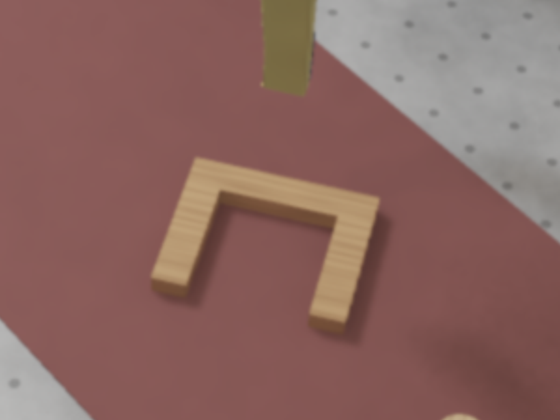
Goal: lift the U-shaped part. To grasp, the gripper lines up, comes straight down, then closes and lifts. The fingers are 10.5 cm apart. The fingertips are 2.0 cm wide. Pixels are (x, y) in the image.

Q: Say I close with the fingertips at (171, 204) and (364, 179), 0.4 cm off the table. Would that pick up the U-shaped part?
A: No
